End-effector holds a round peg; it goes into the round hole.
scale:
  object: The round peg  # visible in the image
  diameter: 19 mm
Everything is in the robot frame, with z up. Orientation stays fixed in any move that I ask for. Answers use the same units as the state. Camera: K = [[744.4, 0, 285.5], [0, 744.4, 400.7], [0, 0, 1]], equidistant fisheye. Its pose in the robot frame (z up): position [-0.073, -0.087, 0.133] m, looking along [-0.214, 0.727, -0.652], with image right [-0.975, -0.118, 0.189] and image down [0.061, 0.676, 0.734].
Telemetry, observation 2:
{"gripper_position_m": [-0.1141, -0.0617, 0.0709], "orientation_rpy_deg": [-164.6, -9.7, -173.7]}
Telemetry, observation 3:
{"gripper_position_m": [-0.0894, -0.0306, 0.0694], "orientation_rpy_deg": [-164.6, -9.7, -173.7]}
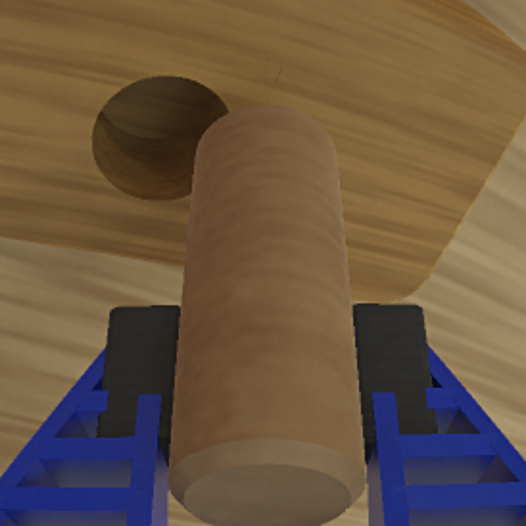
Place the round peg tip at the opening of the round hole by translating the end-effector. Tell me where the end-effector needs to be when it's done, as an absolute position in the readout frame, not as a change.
[-0.0762, -0.0272, 0.0586]
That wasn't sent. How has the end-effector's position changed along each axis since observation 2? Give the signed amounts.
[0.0247, 0.0311, -0.0015]
